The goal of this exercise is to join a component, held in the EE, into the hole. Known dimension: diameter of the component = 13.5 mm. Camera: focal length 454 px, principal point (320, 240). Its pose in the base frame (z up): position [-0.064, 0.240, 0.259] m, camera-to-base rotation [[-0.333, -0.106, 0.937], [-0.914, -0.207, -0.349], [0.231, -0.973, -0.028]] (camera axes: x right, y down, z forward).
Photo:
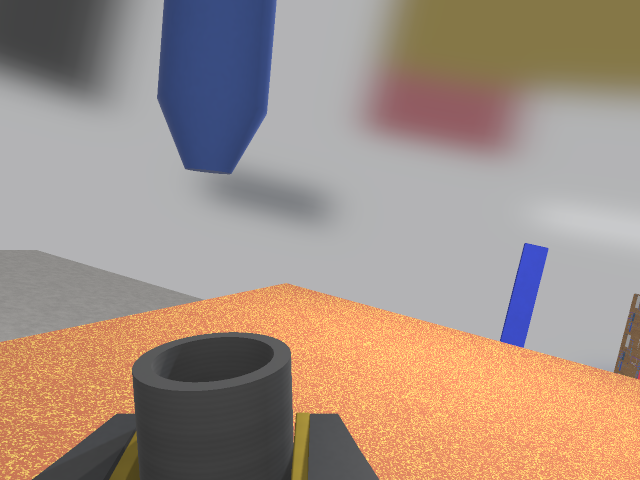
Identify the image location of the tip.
(208, 171)
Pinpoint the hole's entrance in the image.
(214, 356)
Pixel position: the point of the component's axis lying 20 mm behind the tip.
(221, 10)
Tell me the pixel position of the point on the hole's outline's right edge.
(273, 350)
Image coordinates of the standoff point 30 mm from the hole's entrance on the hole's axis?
(201, 99)
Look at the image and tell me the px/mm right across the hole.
8.6
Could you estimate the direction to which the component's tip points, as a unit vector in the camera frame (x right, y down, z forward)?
[-0.09, 0.99, 0.06]
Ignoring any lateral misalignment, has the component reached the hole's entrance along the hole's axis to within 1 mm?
no
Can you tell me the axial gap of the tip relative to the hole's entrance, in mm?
22.2 mm
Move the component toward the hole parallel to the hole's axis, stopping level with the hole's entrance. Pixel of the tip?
(216, 340)
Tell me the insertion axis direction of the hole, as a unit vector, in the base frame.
[0.00, -0.27, -0.96]
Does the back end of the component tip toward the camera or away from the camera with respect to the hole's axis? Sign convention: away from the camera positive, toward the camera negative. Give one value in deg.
1
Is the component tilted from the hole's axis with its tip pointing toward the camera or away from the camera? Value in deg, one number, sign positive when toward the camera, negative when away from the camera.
1
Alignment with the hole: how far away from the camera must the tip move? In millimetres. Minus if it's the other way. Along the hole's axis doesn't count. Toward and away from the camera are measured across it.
-6.0
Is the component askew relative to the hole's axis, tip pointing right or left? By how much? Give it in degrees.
left, 7°
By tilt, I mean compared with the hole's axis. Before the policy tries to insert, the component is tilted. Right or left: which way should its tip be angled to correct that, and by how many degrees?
Right, 7 degrees
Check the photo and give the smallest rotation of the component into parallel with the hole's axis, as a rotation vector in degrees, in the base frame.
[-7, -1, 0]
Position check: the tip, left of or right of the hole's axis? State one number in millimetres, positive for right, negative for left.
0.4
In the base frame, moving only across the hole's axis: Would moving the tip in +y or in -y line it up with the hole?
+y
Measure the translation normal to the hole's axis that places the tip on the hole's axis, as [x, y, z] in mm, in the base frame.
[-5.9, 0.9, -0.3]
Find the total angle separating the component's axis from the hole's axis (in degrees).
7°
